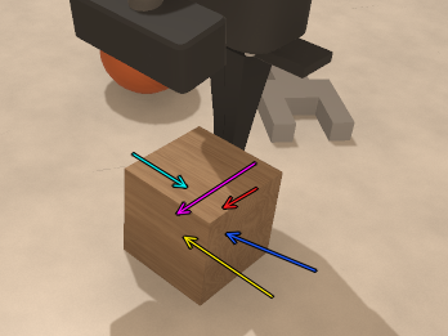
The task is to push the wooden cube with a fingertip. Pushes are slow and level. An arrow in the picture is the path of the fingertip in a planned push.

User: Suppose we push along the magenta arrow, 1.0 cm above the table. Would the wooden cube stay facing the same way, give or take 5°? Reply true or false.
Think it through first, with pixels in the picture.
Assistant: The push goes from (254, 163) to (178, 213).
In the picture, it goes mostly left.
The center of mass is at (199, 212). Projected to the push's height, it's at (197, 237).
The push's line passes above the center of mass.
Pushing left, above the center of mass, turns it counterclockwise.
Answer: false
